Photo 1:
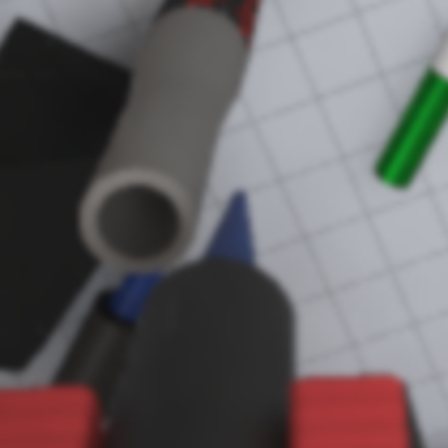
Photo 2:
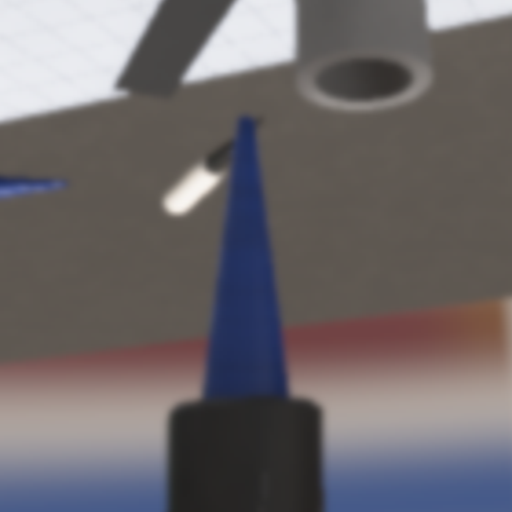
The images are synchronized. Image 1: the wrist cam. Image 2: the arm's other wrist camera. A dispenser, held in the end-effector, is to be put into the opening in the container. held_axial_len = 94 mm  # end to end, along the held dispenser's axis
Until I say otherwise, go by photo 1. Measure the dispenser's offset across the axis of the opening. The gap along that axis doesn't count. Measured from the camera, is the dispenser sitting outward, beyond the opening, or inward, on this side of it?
Inward
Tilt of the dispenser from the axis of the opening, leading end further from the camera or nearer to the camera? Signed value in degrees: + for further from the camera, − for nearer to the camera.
3
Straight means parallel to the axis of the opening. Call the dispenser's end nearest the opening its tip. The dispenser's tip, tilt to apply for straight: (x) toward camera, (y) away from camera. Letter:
x
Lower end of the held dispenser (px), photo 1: x=240, y=196
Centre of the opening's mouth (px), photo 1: x=138, y=222
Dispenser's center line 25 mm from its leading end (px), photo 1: x=225, y=282
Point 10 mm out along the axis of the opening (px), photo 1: x=126, y=257
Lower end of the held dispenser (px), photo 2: x=245, y=118
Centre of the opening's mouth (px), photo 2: x=364, y=81
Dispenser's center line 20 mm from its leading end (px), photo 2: x=245, y=277
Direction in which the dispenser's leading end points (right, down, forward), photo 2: [-0.04, -0.96, 0.27]
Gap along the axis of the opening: 2.2 mm
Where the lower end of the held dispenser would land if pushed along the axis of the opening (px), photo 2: x=245, y=102
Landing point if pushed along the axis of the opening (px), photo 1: x=241, y=189
